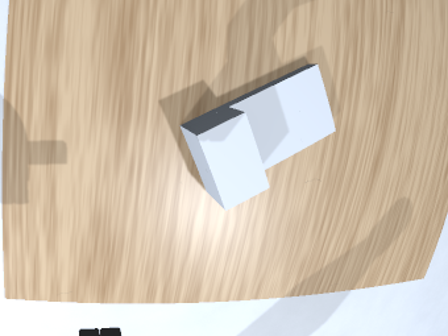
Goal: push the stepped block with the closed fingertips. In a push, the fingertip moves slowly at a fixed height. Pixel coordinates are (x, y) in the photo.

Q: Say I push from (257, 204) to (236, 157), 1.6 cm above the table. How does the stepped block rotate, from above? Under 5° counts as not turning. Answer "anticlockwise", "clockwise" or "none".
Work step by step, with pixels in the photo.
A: In the photo, it goes mostly up.
The center of mass is at (251, 138).
The push's line passes left of the center of mass.
Pushing up, left of the center of mass, turns it clockwise.
Answer: clockwise
